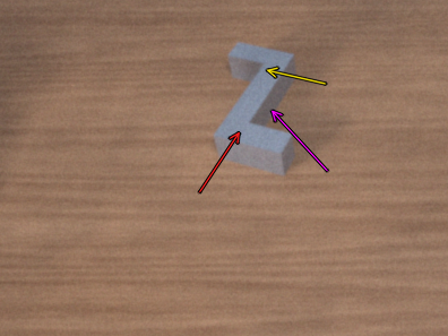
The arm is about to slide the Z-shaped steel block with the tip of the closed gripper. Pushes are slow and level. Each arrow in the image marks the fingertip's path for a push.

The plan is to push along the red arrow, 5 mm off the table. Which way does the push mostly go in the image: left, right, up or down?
up

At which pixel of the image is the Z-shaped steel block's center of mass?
(259, 102)

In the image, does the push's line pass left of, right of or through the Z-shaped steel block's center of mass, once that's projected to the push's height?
Through it

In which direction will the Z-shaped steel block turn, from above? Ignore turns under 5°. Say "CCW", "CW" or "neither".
neither
